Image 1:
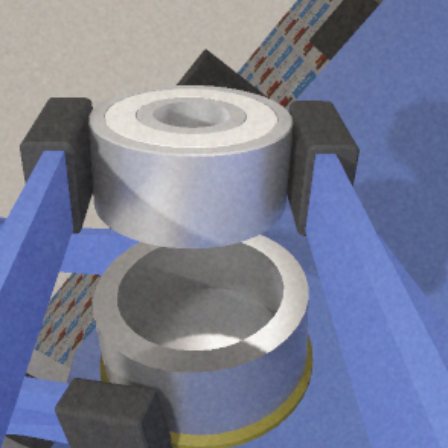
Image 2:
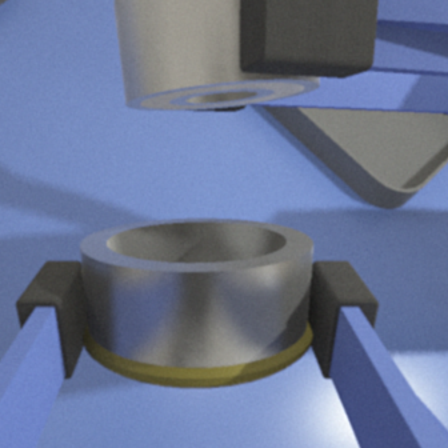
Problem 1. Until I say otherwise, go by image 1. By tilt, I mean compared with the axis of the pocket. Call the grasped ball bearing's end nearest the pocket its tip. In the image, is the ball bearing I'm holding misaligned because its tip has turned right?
No
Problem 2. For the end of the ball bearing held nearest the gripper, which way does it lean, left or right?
right
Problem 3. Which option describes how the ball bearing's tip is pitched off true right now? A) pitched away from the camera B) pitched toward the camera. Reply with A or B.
B
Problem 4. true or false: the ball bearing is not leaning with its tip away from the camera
true
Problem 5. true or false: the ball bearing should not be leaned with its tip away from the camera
false
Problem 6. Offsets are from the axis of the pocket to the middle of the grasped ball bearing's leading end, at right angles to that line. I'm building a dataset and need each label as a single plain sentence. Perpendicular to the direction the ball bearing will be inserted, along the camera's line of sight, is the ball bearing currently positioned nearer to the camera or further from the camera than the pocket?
It is positioned nearer to the camera.
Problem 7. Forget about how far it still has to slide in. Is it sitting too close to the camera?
Yes
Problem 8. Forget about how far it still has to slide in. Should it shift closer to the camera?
No
